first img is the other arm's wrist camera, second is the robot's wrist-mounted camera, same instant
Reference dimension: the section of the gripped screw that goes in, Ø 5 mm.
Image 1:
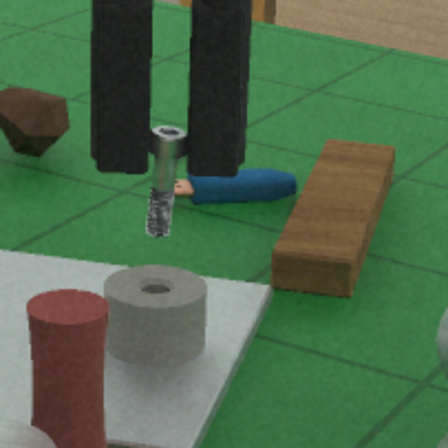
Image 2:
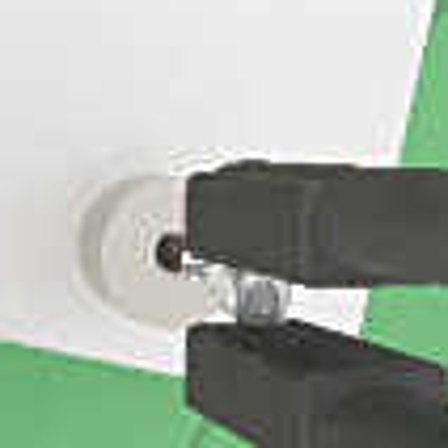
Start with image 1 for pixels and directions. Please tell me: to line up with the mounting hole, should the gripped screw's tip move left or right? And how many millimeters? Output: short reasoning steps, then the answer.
Leading end at (157, 233), mounting hole at (155, 285)
Gap along the axis ≈ 12.3 mm
Pushed straight in, it lands at (155, 288)
Its miss has a component of 0.2 px right
Scale that way ≈ 4.84 px/mm
Offset = 0.2 / 4.84 = 0.0 mm
So: 0.0 mm
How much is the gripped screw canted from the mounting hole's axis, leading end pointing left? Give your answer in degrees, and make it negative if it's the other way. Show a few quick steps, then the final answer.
Leading end at (157, 233)
20 mm back along its center line: (168, 141)
If it were straight, that would be at (159, 140)
The difference has a component of 8.9 px right
At about 5.05 px/mm, that's 8.9 / 5.05 = 1.8 mm
Its back end leans asin(1.8 / 20) = 5° that way, so its leading end points left
So: 5
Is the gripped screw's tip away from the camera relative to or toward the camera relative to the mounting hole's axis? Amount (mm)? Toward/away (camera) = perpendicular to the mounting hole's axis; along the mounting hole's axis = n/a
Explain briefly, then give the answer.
Image 1: leading end at (157, 233), mounting hole at (155, 285)
Image 2: leading end at (198, 262), mounting hole at (176, 253)
Let g be the gap along the axis, d the offset away from image 1's camera, and s the offset to the right in image 1
s ≈ 0.0 mm
In image 1 it looks 10.7 mm out along the axis: 0.91 g + 0.41 d = 10.7
In image 2 it looks 3.0 mm out along the axis: 0.33 g + 0.91 d + 0.27 s = 3.0
Solving: g = 12.3 mm, d = -1.2 mm
So: Toward, 1.2 mm
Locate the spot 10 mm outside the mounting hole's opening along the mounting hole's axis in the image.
(156, 241)
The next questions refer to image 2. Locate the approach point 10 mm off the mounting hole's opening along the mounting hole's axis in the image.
(200, 260)
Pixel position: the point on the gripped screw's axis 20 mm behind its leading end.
(255, 293)
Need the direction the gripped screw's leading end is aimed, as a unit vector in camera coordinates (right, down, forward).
[-0.33, -0.07, 0.94]
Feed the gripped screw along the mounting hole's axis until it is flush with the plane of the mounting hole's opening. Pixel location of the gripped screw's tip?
(168, 253)
